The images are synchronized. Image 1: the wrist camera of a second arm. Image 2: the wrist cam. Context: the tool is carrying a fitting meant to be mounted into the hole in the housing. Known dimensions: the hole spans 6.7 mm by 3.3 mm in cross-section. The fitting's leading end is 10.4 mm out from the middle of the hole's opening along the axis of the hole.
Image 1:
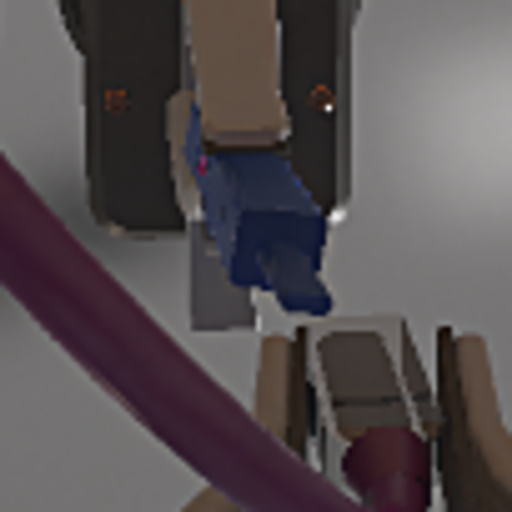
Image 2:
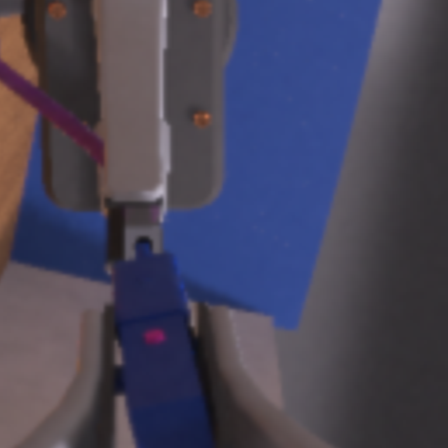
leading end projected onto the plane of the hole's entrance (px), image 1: (318, 346)
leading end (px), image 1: (307, 304)
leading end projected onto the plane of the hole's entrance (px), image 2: (143, 236)
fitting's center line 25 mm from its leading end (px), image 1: (266, 228)
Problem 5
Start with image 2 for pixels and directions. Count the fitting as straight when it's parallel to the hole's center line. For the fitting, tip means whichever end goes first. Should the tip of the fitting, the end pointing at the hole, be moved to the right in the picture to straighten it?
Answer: Yes
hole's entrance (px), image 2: (143, 252)
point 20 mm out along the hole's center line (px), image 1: (327, 270)
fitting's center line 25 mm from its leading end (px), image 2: (151, 305)
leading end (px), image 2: (144, 257)
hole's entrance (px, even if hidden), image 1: (350, 345)
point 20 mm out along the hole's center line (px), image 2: (145, 297)
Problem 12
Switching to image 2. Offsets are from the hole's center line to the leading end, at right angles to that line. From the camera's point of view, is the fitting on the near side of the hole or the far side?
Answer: The near side.
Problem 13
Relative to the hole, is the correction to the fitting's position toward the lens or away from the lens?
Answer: Away from the lens
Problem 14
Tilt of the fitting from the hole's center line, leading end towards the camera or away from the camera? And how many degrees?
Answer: 6° away
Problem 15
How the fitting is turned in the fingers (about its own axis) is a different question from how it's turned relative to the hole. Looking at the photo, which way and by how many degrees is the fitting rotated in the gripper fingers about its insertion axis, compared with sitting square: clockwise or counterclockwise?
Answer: counterclockwise, 11°
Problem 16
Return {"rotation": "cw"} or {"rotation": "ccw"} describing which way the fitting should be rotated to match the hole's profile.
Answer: {"rotation": "cw"}
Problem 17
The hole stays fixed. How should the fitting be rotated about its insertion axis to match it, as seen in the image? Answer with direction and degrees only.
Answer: clockwise 11 degrees
